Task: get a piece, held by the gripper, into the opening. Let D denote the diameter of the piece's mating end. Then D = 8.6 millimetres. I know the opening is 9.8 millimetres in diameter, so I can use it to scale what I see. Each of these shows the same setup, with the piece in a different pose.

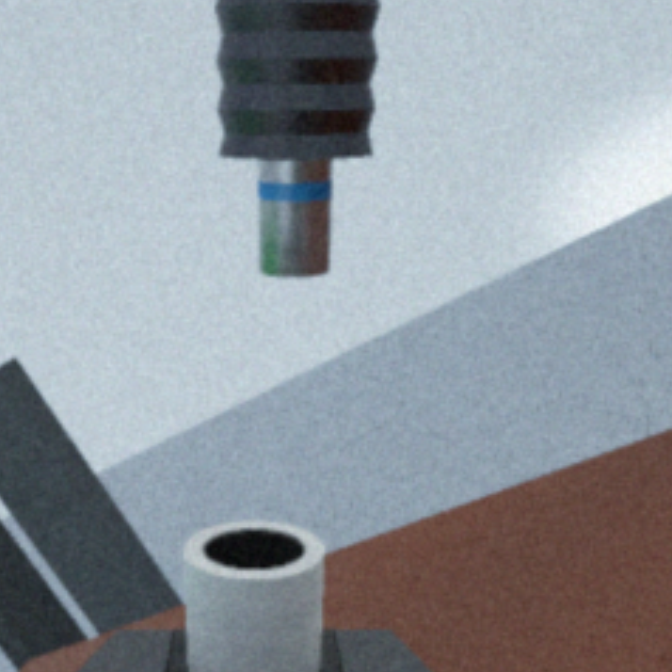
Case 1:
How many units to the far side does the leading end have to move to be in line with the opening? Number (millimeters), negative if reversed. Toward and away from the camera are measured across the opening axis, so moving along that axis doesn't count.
-34.7

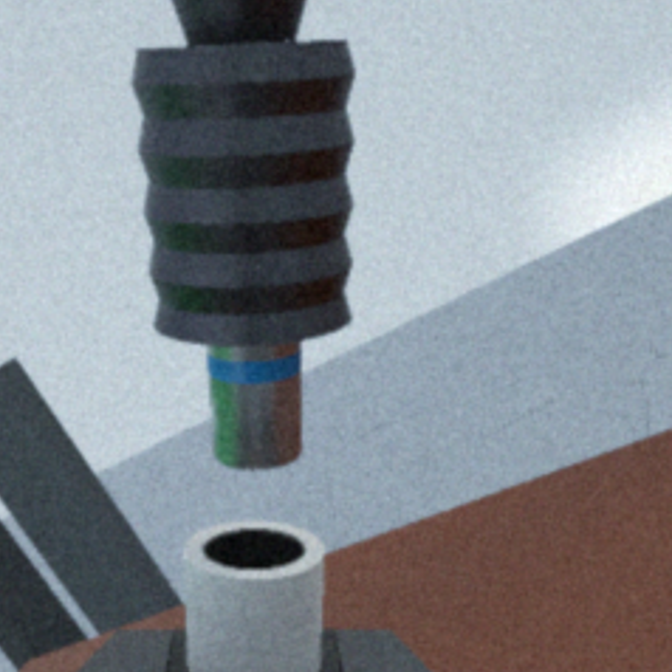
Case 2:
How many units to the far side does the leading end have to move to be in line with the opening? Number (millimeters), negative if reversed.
-1.6

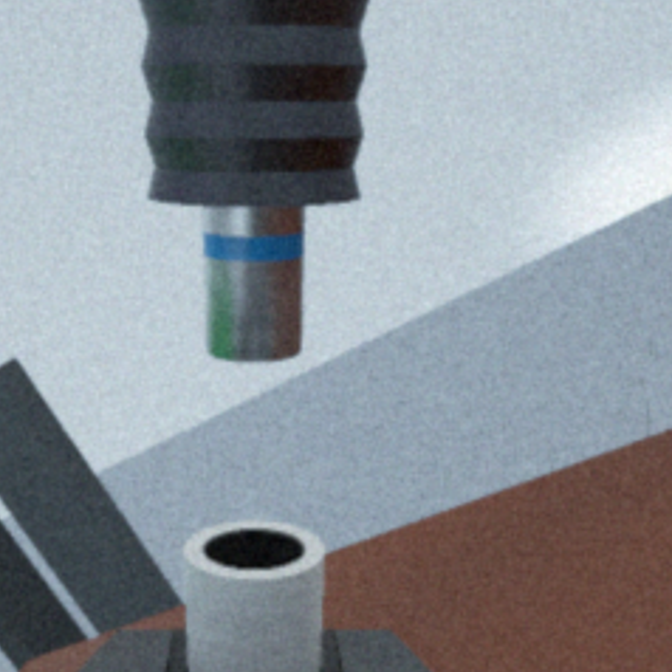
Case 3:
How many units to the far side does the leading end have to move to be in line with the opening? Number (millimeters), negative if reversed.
0.0

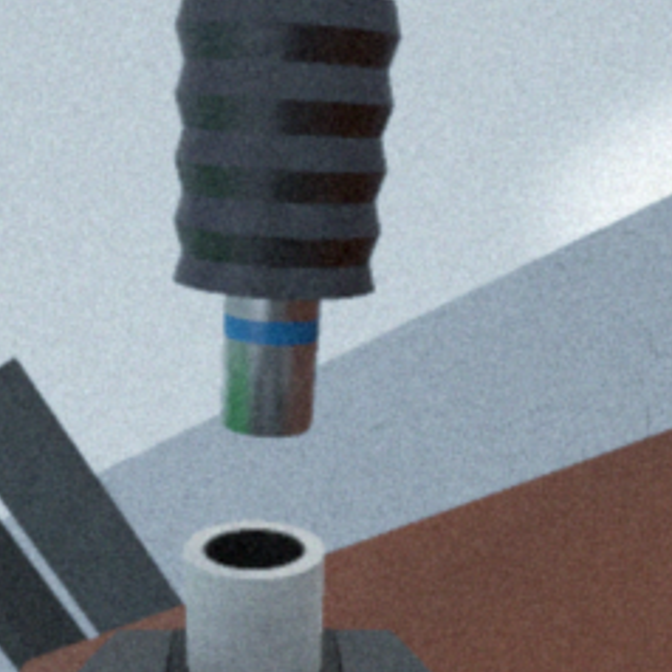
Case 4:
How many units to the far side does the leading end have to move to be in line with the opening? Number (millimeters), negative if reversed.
-0.9

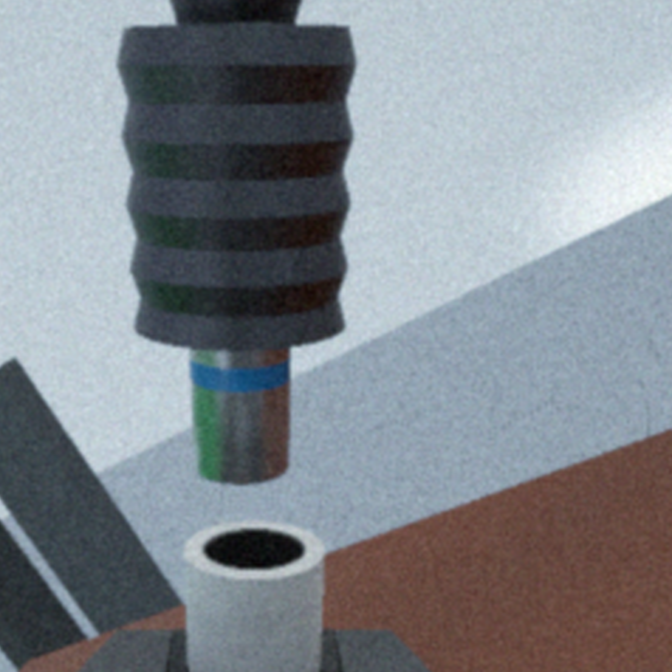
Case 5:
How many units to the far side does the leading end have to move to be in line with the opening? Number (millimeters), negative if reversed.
4.3

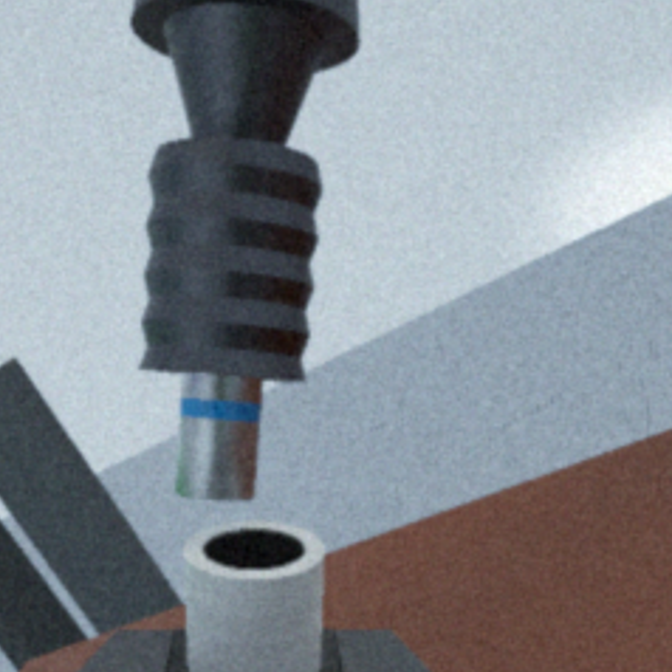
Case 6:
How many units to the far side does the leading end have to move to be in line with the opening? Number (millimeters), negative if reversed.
-10.6

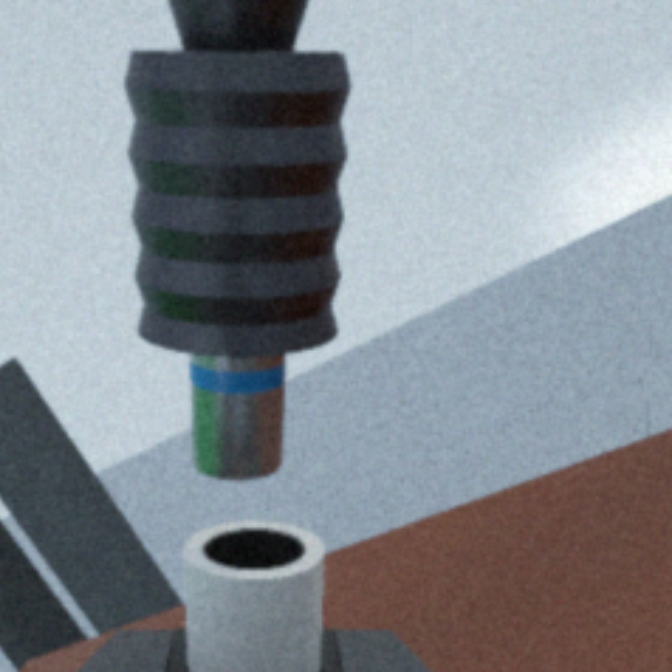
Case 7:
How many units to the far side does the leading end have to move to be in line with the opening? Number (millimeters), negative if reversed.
-0.4
